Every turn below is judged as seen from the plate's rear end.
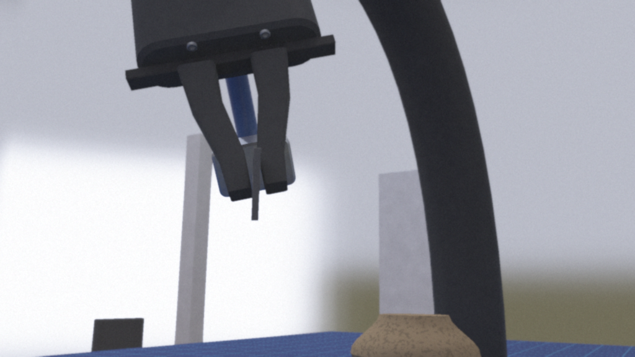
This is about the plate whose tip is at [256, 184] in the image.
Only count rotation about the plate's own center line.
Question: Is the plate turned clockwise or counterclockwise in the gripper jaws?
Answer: Counterclockwise
